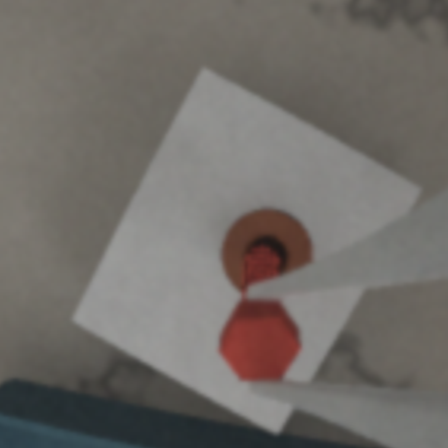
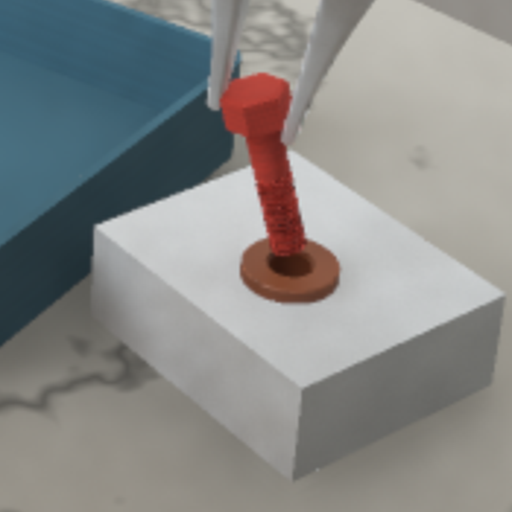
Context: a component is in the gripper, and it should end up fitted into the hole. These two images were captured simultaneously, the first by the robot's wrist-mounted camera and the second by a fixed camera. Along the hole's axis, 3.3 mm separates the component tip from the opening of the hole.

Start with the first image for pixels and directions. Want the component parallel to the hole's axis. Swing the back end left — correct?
Yes
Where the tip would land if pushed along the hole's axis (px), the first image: x=262, y=260
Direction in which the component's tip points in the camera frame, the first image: [0.02, -0.41, 0.91]
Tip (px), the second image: x=288, y=246

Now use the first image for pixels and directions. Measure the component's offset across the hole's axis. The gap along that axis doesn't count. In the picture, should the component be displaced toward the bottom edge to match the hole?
No

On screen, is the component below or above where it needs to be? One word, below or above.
below
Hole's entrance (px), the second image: x=290, y=262

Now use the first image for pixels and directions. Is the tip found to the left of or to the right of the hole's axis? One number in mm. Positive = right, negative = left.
-1

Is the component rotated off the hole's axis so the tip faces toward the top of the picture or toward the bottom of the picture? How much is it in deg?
Up, 15.5°
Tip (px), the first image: x=261, y=262
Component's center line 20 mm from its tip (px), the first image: x=260, y=304
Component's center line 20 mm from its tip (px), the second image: x=270, y=164
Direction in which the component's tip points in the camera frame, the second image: [0.23, 0.89, 0.39]
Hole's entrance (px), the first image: x=267, y=256
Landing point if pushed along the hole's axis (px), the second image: x=287, y=259
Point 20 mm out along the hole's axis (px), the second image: x=298, y=182
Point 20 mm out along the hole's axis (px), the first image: x=261, y=269
